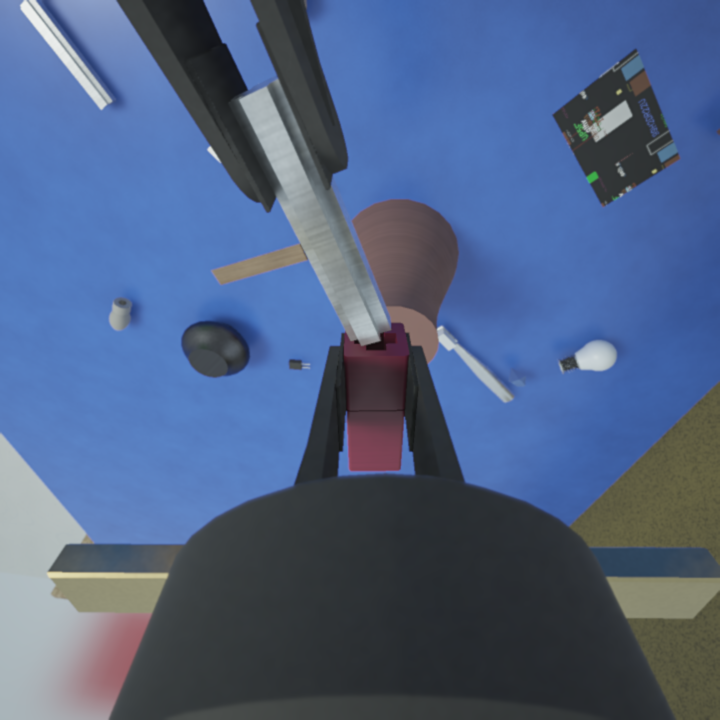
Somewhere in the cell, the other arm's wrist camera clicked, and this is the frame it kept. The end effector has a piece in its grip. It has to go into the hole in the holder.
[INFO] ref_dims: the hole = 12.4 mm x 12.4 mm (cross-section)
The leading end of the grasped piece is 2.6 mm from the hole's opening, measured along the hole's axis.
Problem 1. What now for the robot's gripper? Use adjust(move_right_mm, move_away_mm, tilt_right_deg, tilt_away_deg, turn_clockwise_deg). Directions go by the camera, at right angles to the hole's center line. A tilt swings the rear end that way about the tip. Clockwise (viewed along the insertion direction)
adjust(1.4, -0.8, 20, 9, -3)
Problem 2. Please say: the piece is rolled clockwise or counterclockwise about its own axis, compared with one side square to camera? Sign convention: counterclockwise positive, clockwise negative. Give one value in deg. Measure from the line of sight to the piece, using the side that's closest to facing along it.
-15
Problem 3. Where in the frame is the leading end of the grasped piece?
(370, 329)
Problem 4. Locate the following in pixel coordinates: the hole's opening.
(375, 338)
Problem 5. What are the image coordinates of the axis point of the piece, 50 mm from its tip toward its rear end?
(290, 155)
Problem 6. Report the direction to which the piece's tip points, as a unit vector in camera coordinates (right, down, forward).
[0.35, 0.68, 0.64]
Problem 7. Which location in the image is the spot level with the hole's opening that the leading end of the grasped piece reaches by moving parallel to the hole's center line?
(370, 337)
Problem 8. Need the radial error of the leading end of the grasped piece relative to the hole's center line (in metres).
0.002 m
